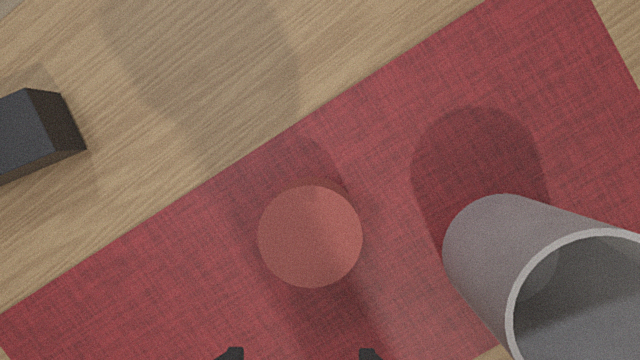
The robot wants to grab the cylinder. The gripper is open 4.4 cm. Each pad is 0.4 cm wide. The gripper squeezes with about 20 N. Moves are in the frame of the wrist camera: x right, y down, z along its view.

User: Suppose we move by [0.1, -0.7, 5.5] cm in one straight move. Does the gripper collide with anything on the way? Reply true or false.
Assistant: false

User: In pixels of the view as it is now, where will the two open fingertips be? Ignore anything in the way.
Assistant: [266, 294] and [350, 295]

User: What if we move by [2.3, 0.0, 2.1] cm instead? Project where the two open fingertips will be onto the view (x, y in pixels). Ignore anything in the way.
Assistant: [304, 332] and [404, 333]

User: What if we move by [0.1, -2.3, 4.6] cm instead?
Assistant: [264, 267] and [350, 268]
